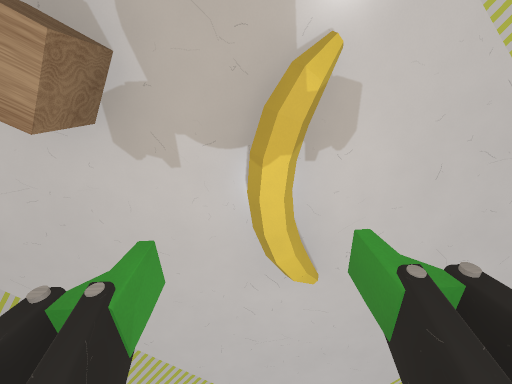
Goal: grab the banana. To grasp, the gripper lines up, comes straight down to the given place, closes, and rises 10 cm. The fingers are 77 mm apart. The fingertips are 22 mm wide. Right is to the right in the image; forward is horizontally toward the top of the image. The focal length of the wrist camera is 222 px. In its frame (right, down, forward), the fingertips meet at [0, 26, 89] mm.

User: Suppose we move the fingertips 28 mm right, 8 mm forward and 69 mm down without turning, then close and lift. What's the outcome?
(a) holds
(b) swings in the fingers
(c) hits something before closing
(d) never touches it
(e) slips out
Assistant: a
